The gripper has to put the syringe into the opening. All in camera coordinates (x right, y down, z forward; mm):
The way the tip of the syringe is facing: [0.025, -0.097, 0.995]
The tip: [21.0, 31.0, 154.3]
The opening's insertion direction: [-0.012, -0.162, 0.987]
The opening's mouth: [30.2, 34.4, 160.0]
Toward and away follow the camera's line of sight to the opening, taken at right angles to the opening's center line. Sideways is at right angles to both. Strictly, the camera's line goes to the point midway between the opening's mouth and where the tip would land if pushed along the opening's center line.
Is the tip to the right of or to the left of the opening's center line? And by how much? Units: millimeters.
Left, 6.6 mm

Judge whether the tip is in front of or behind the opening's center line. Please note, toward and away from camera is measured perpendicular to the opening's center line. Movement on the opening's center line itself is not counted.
In front

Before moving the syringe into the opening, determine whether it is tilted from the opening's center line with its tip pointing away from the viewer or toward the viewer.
Away
